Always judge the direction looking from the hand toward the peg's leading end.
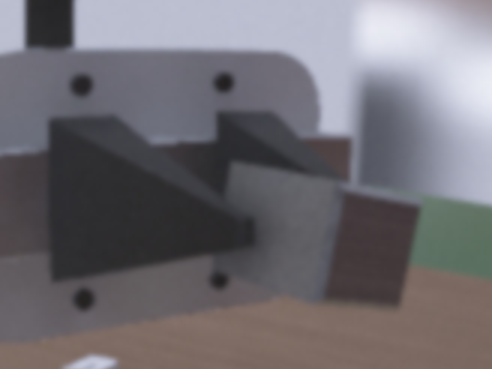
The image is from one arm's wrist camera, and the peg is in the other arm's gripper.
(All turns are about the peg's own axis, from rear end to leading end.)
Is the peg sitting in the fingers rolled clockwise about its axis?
no
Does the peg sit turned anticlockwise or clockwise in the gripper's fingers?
anticlockwise
